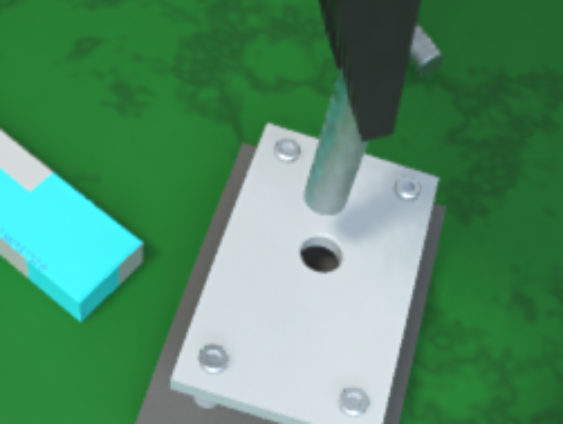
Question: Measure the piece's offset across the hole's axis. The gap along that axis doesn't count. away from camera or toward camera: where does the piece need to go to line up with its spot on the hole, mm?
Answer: away from camera, 1.4 mm

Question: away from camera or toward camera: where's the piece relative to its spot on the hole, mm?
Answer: toward camera, 1.4 mm

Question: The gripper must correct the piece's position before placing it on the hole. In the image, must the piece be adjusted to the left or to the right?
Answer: To the right
